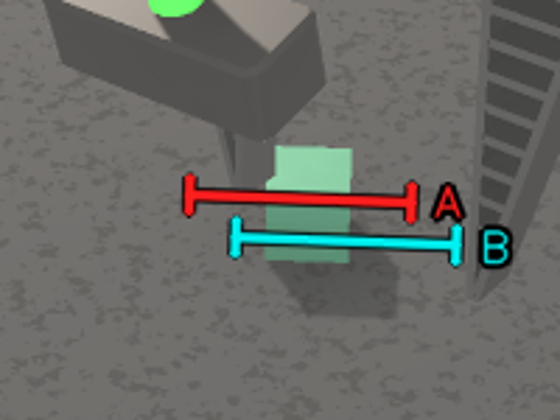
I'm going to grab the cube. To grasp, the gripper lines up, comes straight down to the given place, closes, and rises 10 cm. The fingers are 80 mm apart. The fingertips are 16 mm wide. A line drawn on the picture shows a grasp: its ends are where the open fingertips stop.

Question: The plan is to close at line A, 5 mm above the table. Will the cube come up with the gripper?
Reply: Yes
